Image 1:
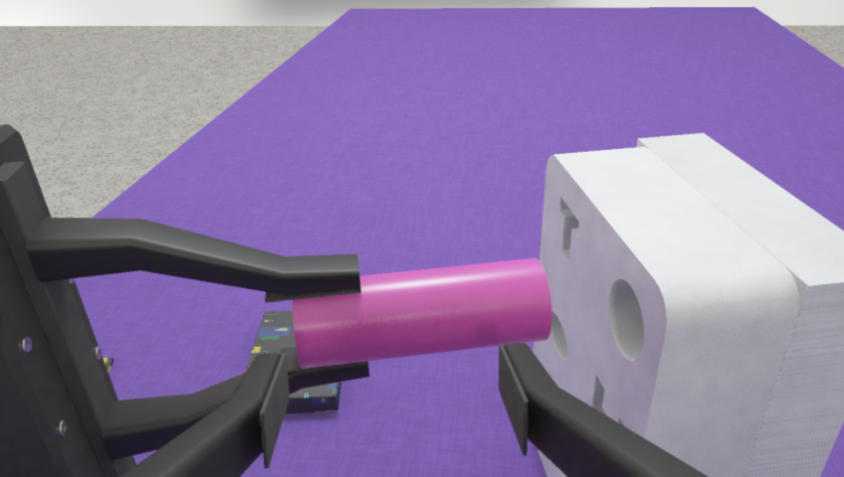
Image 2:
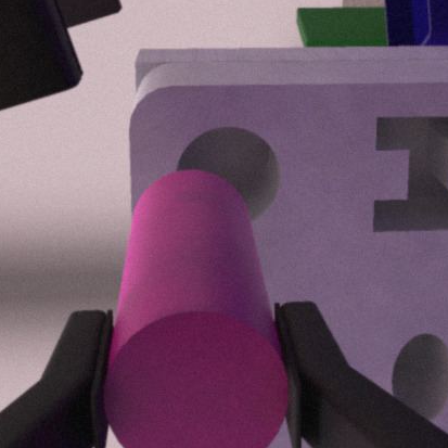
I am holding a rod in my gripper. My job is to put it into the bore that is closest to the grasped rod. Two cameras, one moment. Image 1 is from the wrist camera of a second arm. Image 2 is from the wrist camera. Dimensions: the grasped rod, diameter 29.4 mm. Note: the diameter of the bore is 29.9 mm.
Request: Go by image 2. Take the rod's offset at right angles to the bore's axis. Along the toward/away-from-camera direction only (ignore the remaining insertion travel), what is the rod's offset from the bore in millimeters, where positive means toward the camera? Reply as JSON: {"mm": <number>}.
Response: {"mm": -2}
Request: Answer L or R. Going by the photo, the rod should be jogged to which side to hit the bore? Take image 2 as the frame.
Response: R
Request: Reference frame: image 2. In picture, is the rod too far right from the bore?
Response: No
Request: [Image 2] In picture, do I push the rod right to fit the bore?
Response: Yes
